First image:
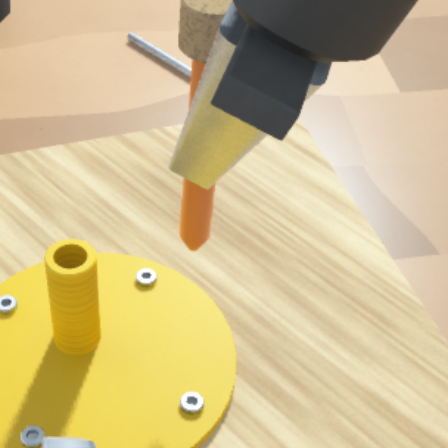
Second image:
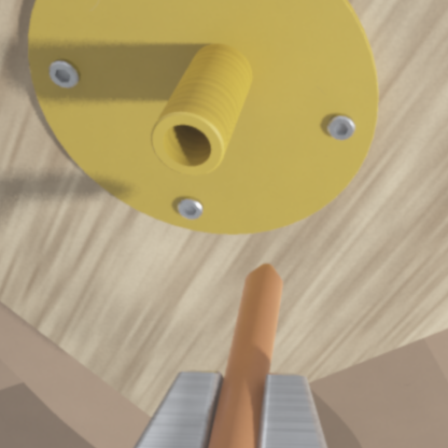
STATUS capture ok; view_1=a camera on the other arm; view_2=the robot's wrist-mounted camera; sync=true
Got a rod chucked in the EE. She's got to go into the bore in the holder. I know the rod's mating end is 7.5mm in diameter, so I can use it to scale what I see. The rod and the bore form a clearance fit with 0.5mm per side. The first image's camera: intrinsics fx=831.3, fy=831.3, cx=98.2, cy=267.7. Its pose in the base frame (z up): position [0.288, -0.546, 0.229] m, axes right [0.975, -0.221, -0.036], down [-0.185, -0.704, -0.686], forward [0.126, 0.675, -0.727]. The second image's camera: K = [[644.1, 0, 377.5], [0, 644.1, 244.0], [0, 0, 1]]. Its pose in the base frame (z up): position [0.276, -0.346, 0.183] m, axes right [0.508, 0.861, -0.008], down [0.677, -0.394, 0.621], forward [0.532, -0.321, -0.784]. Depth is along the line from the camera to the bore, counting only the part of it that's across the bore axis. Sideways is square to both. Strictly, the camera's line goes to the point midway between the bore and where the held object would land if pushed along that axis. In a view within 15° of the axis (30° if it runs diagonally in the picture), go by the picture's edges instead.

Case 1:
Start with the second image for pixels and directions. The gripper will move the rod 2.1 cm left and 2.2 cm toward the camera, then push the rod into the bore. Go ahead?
Yes. It's already straight, so go ahead.

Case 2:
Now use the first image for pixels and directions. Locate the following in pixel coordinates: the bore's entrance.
(70, 256)

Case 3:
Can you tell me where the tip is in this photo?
(193, 247)

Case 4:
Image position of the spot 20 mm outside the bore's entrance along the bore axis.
(65, 195)

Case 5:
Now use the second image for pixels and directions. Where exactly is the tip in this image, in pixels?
(266, 268)

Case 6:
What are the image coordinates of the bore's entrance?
(187, 145)

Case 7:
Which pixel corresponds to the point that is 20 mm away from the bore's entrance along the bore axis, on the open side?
(155, 211)

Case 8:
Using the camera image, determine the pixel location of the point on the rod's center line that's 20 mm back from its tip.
(253, 341)

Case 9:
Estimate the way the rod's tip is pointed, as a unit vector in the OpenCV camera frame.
[-0.01, -0.63, 0.77]

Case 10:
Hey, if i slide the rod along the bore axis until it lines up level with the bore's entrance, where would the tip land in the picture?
(266, 267)

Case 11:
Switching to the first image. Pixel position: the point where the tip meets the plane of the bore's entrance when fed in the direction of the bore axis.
(193, 247)
